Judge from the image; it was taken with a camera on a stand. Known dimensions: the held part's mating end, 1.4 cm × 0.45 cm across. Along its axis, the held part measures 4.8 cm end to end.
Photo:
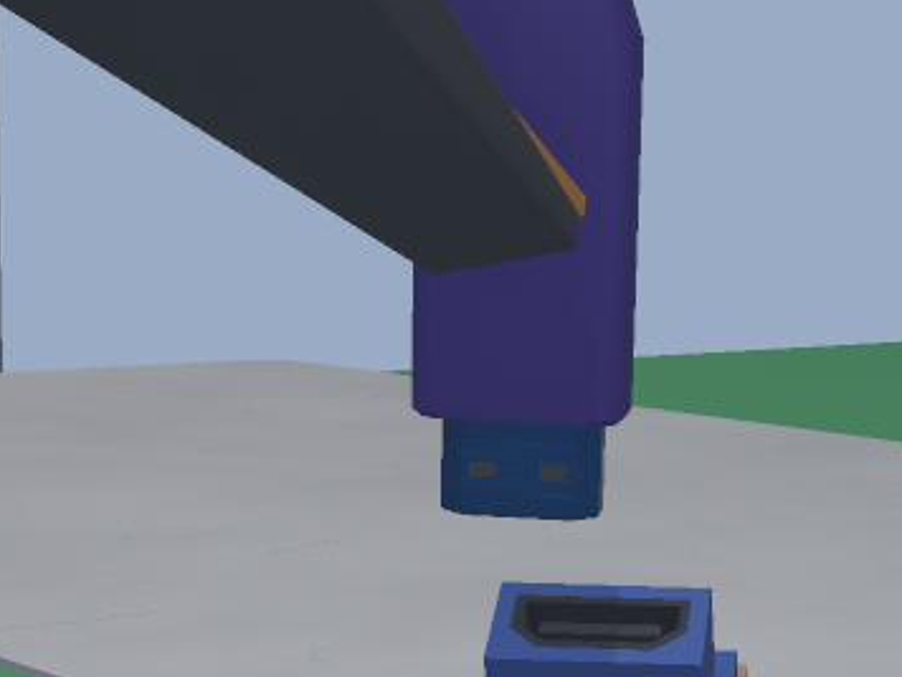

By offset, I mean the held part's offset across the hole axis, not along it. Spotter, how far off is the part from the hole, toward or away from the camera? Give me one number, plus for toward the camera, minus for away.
-1.9 mm
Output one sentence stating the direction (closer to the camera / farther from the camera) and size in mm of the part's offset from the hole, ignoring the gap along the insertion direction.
The part is 1.9 mm farther from the camera.
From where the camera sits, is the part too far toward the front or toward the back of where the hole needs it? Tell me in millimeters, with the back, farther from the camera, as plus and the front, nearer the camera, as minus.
+1.9 mm
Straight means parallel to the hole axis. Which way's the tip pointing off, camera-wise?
Toward the camera.
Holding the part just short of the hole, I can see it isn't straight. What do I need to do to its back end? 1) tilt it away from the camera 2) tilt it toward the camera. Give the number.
2
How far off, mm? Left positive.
6.0 mm
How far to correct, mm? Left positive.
-6.0 mm
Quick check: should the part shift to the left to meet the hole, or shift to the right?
It should shift to the right.
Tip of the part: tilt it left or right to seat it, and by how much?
Right by 7°
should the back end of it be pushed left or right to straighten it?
left
